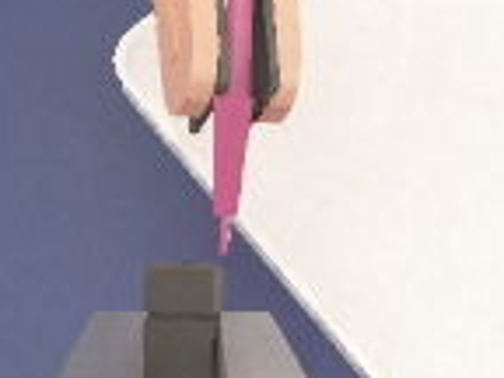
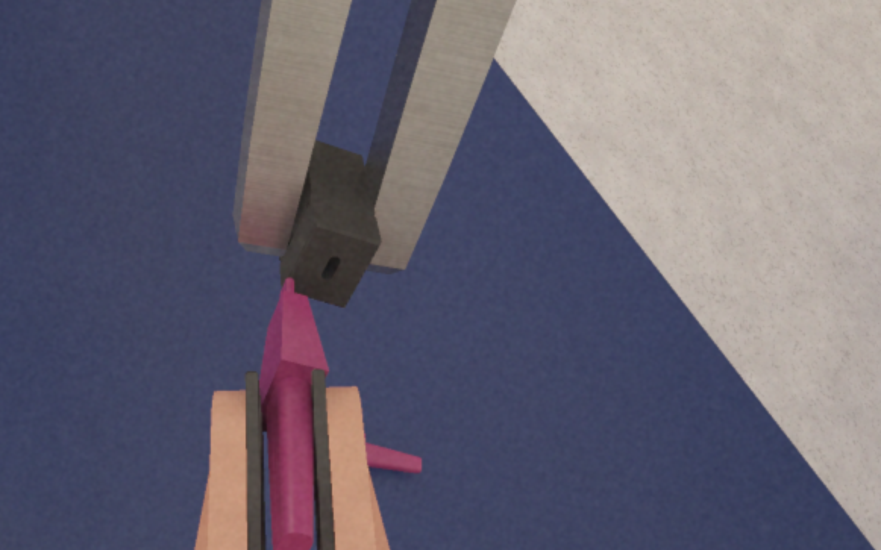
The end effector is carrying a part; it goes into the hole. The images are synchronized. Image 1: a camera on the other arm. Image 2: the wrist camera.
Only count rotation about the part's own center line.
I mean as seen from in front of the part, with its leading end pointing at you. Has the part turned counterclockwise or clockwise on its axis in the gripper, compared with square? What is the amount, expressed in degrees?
Counterclockwise, 20 degrees
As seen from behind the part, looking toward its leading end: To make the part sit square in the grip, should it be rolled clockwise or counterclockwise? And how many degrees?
Counterclockwise, 20 degrees
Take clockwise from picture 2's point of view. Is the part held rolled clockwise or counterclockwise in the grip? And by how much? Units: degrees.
Clockwise, 20 degrees
